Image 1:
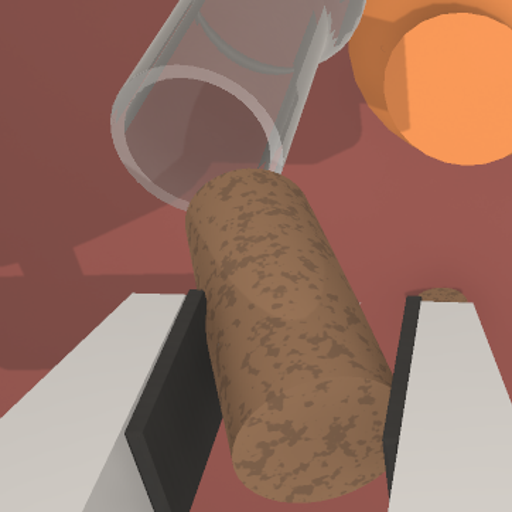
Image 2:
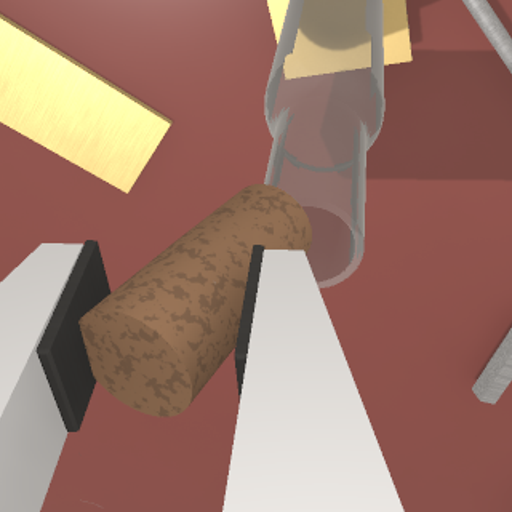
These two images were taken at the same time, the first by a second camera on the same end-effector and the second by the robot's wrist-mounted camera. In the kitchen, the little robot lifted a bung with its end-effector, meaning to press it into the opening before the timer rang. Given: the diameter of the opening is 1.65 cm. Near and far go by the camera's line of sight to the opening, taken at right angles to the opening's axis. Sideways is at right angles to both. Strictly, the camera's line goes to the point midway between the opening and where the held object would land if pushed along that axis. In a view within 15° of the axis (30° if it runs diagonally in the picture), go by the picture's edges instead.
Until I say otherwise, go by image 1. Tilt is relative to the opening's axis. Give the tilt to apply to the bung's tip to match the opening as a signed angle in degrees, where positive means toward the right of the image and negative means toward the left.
+20°

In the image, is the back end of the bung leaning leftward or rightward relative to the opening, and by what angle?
Rightward, 20°

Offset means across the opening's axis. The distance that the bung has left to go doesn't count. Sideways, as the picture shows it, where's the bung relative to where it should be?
Too far right

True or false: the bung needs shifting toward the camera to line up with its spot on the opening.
True

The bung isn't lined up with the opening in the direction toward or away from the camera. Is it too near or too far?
Too far

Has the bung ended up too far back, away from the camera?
Yes
